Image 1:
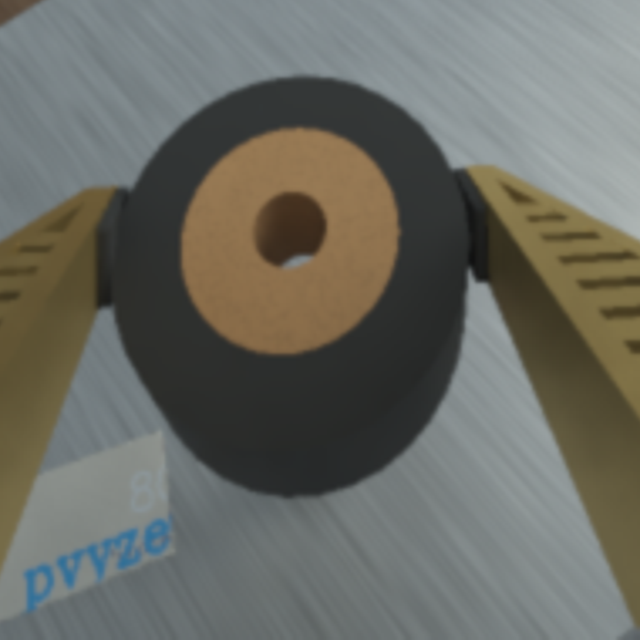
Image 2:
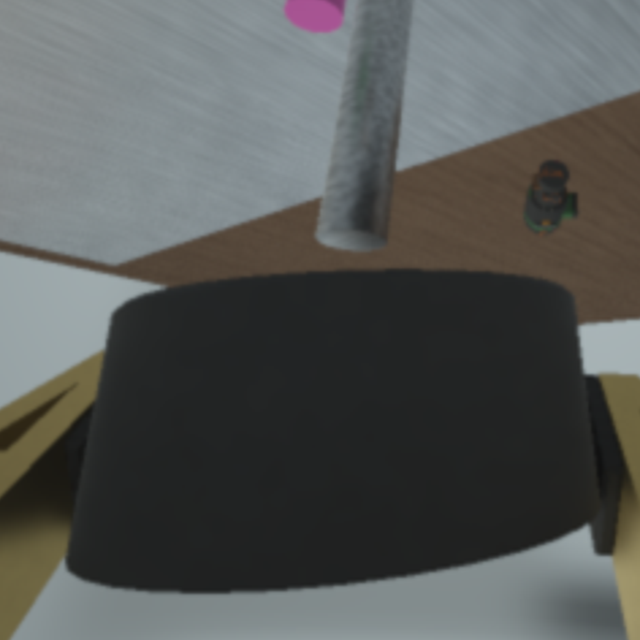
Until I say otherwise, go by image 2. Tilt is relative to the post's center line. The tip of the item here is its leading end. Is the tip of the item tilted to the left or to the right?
The tip is tilted to the left.
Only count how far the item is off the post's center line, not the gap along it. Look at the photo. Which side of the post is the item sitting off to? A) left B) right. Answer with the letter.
B
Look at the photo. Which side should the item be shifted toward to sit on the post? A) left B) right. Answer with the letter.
A
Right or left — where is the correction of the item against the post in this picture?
Left
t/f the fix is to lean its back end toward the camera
true
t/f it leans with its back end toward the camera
false
